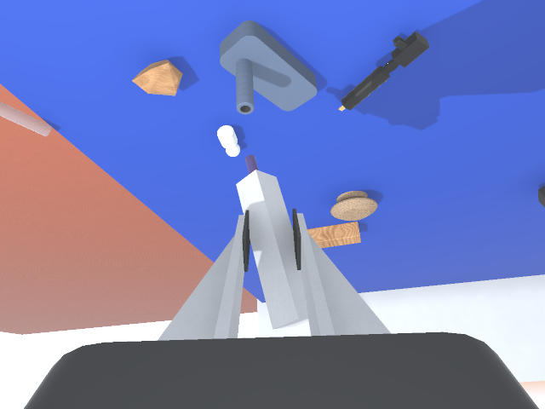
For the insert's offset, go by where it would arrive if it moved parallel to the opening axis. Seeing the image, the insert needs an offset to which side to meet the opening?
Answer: The left
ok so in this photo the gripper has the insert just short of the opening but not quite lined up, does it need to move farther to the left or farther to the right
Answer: farther to the left
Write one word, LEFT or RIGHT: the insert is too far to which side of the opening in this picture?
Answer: RIGHT
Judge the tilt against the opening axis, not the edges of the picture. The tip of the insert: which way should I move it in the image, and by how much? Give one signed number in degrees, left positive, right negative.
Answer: -12°
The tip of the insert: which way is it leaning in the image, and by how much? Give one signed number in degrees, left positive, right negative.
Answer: 12°
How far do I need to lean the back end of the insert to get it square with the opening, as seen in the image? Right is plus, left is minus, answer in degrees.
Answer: -12°
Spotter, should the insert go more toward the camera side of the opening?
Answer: Yes
